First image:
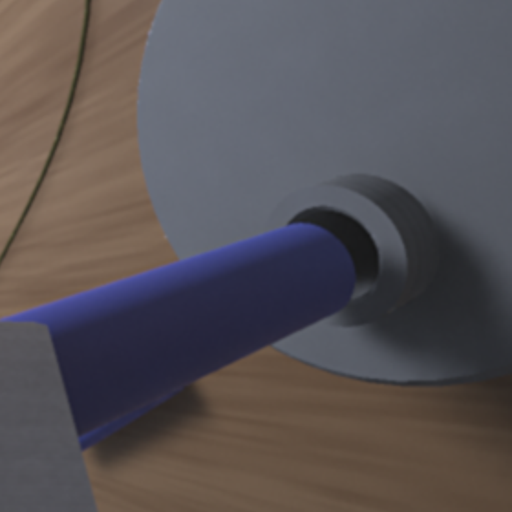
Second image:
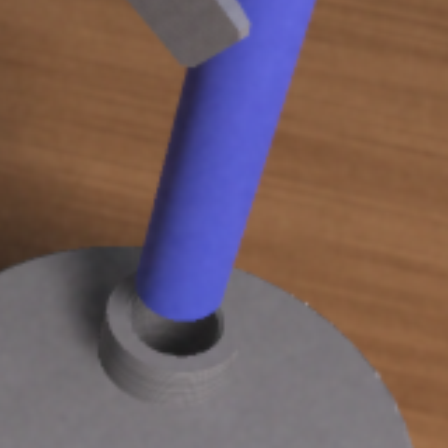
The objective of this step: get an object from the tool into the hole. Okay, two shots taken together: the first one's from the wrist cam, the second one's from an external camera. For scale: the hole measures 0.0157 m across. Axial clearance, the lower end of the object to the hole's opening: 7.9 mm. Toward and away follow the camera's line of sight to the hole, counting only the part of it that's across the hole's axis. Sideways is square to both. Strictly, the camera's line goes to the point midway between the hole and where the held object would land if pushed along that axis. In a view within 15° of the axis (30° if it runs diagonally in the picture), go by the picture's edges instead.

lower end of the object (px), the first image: x=306, y=270
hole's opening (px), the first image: x=327, y=256
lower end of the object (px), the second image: x=179, y=285
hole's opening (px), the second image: x=175, y=317
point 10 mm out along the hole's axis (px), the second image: x=186, y=280
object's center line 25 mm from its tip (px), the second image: x=206, y=188
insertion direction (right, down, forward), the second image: [-0.04, 0.56, 0.83]
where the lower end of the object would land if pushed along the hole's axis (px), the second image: x=170, y=314
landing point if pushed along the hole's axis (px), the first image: x=333, y=258
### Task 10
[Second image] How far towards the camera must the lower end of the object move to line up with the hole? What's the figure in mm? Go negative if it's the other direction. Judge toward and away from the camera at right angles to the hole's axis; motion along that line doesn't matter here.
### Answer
0.4
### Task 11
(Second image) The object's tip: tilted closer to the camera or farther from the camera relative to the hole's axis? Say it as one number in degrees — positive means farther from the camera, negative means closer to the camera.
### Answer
1.5
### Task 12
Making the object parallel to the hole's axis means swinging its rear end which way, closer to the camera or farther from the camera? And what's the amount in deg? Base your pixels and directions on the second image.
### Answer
1.5° farther
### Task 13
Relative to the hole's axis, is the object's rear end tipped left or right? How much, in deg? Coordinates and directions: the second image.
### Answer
0.8° left
